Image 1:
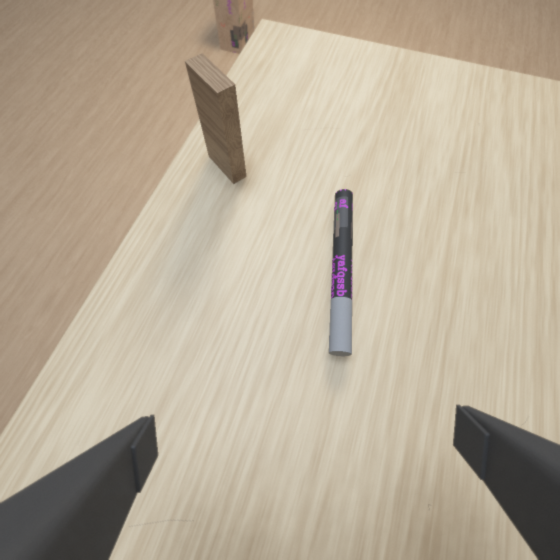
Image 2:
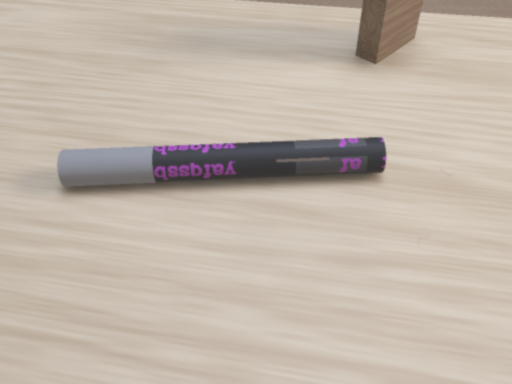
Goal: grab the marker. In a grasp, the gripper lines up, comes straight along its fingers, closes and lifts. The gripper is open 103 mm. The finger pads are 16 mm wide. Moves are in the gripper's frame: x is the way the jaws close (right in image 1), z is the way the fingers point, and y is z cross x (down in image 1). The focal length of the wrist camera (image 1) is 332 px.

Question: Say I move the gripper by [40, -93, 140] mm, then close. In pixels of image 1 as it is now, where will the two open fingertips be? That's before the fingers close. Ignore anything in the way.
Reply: [269, 189] and [413, 186]

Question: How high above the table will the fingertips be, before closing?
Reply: 55 mm

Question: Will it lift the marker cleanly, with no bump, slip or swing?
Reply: No.

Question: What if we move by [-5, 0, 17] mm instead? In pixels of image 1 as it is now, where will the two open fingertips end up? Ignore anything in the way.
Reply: [160, 407] and [419, 398]

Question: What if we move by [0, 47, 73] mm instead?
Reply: [206, 427] and [381, 421]

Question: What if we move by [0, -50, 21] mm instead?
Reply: [164, 281] and [434, 274]

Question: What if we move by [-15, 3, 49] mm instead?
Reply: [161, 378] and [370, 371]

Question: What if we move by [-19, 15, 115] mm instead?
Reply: [188, 348] and [337, 344]

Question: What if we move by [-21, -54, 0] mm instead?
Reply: [74, 282] and [401, 273]
